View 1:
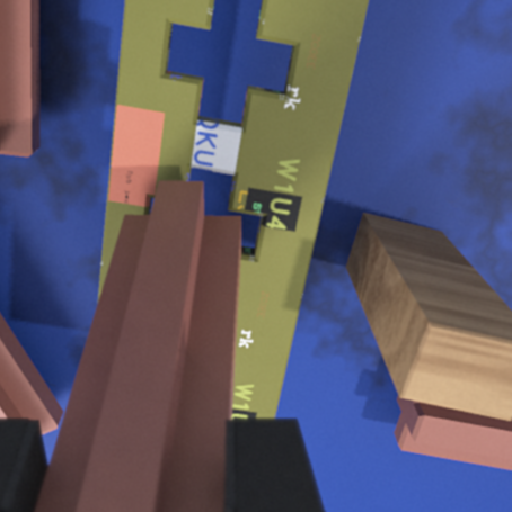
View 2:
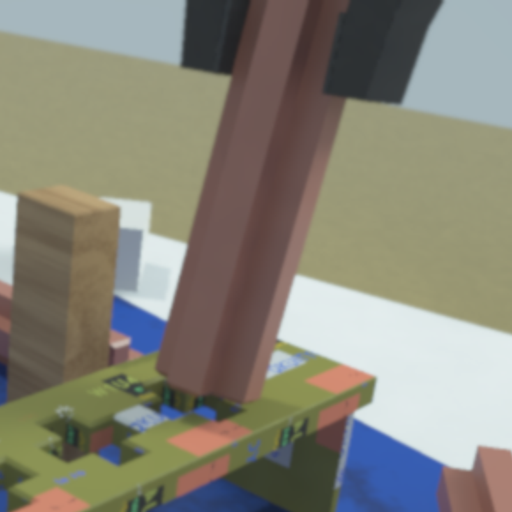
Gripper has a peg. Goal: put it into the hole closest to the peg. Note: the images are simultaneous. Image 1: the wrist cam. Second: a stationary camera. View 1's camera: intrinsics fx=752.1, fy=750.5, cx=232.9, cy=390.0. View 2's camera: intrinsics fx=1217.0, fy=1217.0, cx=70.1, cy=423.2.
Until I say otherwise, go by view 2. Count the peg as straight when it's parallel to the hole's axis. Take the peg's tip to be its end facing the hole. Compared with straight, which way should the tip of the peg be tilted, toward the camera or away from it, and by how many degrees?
Away from the camera, 11.2°
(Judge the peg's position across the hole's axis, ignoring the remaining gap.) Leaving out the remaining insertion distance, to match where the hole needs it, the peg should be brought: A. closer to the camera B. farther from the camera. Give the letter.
B
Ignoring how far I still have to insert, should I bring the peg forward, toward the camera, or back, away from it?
I should bring it back.
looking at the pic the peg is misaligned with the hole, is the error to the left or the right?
to the right
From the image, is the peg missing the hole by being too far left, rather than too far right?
No
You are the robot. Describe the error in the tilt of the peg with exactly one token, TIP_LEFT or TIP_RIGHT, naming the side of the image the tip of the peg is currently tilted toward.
TIP_LEFT
